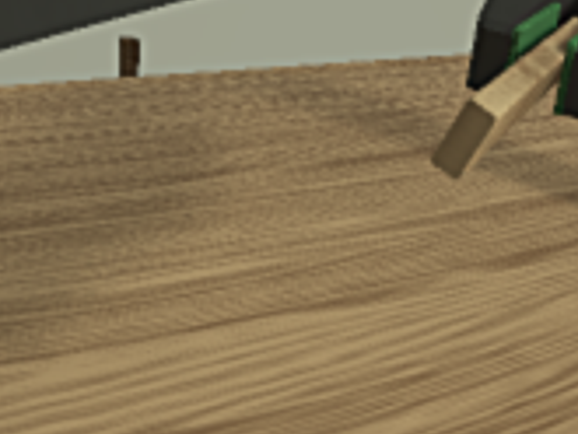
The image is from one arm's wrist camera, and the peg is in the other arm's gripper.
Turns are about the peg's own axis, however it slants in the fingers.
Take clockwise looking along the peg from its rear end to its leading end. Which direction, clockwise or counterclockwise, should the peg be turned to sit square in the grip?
Clockwise
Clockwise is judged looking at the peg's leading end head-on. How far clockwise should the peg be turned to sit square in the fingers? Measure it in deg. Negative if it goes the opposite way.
-20.5
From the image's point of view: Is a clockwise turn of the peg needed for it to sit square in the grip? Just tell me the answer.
No
